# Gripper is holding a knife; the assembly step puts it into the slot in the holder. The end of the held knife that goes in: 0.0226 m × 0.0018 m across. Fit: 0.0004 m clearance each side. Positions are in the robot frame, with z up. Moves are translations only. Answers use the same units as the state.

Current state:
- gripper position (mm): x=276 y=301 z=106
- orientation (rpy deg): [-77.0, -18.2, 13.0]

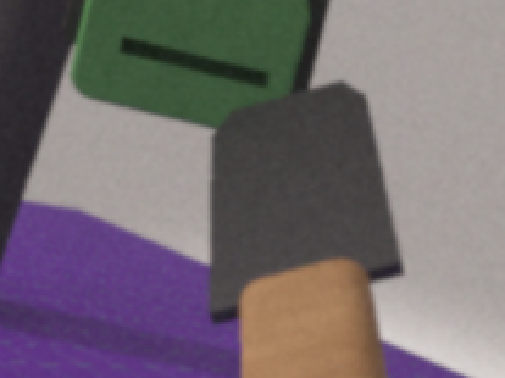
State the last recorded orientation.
[-77.0, -18.2, 13.0]
